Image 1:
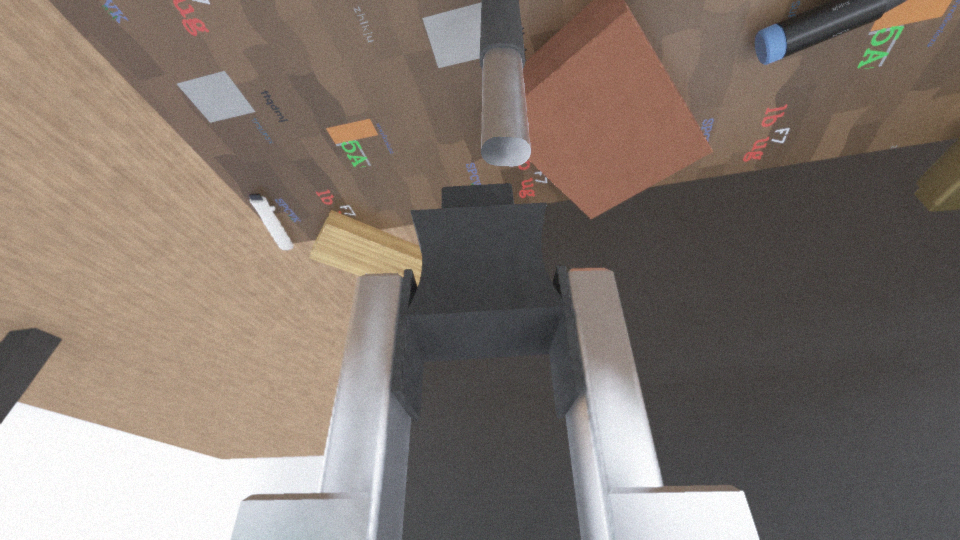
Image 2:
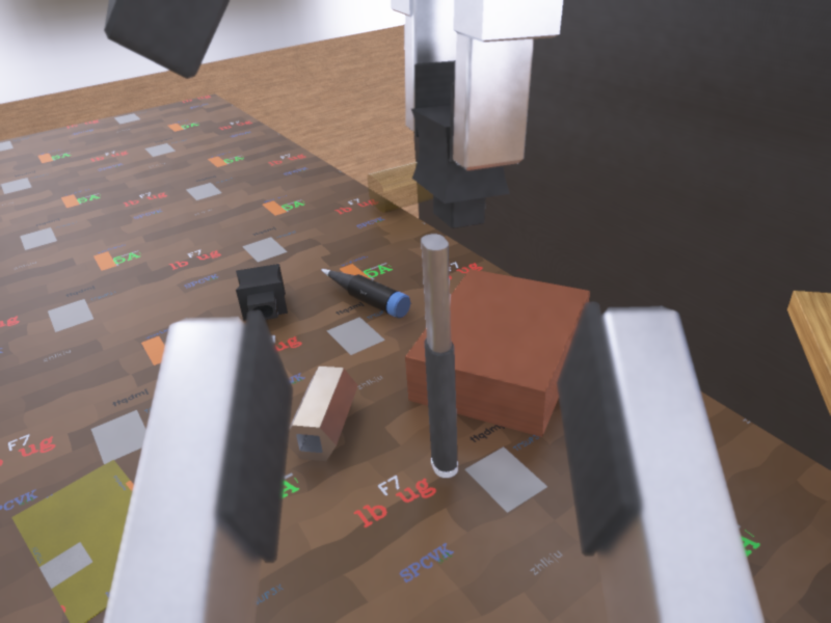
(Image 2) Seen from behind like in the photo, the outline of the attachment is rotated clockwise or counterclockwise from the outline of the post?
counterclockwise

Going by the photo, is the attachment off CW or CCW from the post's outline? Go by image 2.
It's off 4° CCW.

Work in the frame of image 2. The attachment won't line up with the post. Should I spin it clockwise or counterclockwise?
Spin it 4° clockwise.

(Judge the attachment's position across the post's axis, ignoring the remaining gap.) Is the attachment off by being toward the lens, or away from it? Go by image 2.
Toward the lens, 4.6 mm.

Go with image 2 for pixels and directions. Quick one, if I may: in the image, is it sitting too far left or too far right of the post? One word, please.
right

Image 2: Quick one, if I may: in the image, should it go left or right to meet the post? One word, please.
left

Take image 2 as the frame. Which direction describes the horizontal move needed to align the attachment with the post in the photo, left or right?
Left

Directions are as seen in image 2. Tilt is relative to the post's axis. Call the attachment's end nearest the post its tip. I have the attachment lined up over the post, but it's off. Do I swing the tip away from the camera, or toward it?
Away from the camera.

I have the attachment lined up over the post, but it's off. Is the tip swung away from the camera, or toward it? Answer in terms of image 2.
Toward the camera.

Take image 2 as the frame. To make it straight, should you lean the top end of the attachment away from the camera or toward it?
toward

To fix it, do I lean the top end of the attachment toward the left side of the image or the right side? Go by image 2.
Left side

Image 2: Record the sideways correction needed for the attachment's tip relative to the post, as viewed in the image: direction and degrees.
Right, 2°
